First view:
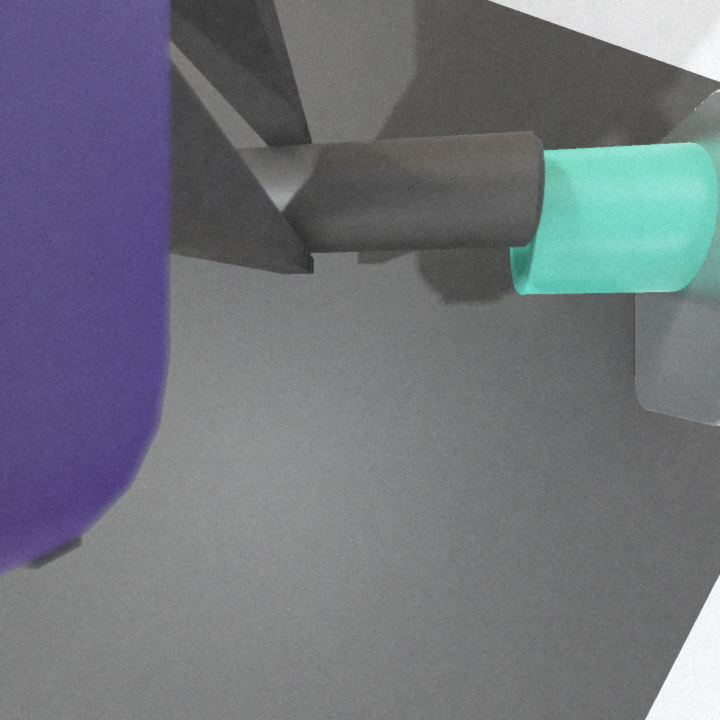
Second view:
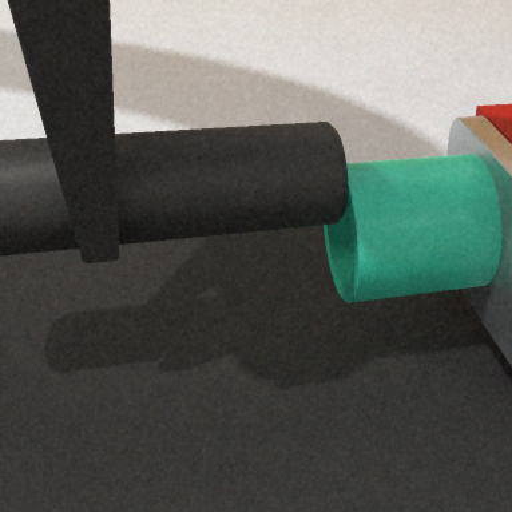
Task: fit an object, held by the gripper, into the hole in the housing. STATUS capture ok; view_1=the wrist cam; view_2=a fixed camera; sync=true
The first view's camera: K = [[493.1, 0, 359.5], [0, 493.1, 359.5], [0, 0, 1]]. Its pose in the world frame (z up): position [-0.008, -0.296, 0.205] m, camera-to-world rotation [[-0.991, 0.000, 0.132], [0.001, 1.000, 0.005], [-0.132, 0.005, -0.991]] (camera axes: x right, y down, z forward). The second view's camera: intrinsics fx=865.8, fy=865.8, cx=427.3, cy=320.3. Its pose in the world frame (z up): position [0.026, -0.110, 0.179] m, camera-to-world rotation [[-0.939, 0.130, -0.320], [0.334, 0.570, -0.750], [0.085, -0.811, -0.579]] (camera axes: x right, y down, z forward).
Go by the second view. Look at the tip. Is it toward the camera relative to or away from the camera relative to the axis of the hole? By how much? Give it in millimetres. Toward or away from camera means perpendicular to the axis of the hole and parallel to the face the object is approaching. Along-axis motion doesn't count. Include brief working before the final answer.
The second view: tip at (336, 172), hole at (339, 234)
The first view: tip at (533, 190), hole at (521, 225)
Let g be the gap along the axis, d the offset away from the second view's camera, and s the offset downward in the second view
s ≈ -18.8 mm
In the second view it looks -1.2 mm out along the axis: 0.97 g + 0.23 d + 0.01 s = -1.2
In the first view it looks -9.3 mm across the axis (down is positive): -0.73 d + 0.69 s = -9.3
Solving: g = 0.1 mm, d = -5.0 mm
So: toward, 5.0 mm
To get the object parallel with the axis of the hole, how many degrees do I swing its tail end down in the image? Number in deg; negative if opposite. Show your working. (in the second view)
Tip at (336, 172)
50 mm back along its center line: (166, 185)
If it were straight, that would be at (166, 185)
The difference has a component of 0.0 px up in the image
At about 3.56 px/mm, that's 0.0 / 3.56 = 0.0 mm
Its tail end leans asin(0.0 / 50) = 0° that way
So: 0
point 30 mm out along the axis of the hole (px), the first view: (425, 228)
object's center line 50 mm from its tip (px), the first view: (356, 198)
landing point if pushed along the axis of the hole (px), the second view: (337, 172)
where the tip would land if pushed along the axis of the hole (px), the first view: (534, 190)
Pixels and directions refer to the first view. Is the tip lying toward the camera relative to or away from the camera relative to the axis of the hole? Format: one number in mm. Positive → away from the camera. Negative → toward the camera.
-16.8
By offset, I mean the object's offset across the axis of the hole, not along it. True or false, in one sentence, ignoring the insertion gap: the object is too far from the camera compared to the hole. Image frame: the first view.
False, it is not too far from the camera.
